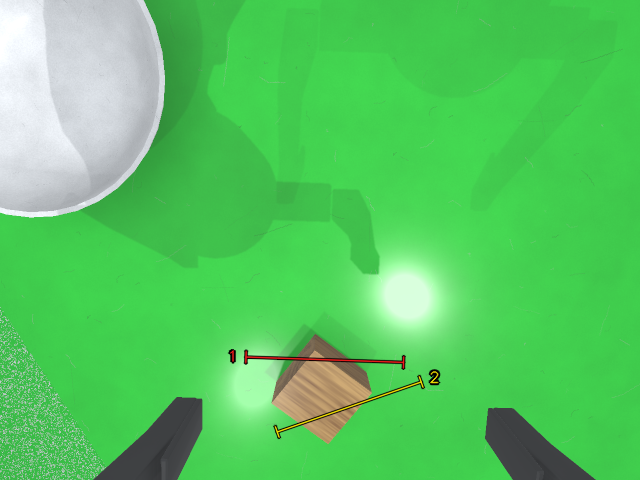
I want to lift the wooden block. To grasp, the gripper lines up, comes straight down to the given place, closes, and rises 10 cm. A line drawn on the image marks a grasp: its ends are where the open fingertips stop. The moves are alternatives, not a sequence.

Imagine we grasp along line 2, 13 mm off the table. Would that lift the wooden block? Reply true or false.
false

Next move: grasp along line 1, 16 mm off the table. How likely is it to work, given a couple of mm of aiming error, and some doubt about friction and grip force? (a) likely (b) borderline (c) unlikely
c

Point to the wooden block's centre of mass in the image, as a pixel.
[321, 386]
